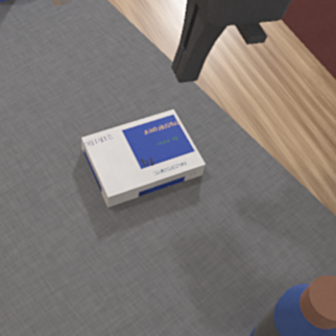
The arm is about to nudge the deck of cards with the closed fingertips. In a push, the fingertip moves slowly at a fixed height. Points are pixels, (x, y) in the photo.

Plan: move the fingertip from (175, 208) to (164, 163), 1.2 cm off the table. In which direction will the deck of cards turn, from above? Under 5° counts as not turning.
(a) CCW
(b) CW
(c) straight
a
